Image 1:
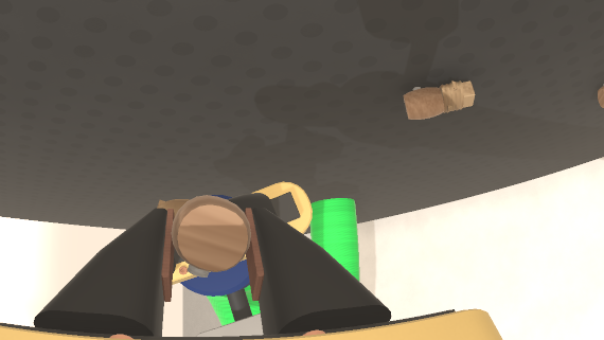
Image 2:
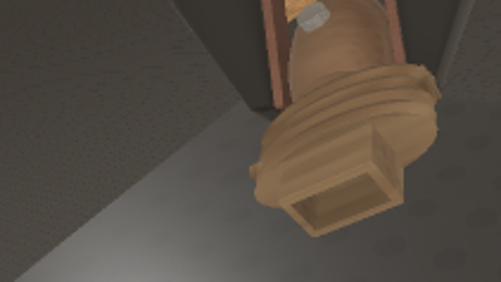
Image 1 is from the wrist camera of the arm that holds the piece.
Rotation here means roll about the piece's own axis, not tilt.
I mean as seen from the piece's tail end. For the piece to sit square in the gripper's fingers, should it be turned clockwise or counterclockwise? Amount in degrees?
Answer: counterclockwise, 18°
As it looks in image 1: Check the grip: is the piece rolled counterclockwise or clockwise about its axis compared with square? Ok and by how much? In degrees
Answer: clockwise, 18°
